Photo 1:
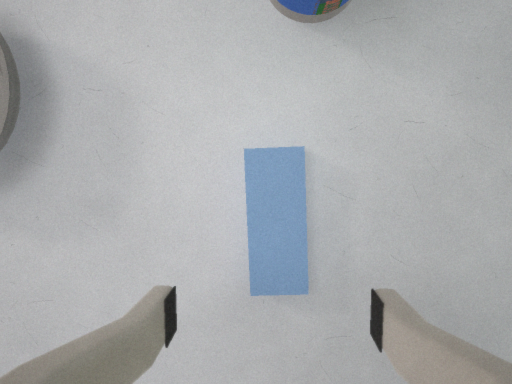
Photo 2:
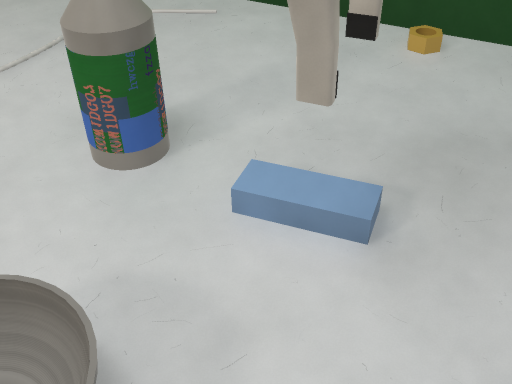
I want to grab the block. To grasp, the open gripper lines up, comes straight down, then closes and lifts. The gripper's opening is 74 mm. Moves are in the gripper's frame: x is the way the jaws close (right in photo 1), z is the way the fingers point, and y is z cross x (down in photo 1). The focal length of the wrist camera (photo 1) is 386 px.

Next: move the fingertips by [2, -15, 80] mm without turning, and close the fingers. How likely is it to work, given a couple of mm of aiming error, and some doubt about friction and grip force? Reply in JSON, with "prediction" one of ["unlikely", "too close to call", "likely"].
{"prediction": "unlikely"}

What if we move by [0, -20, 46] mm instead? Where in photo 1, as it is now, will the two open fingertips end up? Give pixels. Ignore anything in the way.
[198, 232] and [348, 233]

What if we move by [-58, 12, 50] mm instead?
[91, 288] and [231, 290]
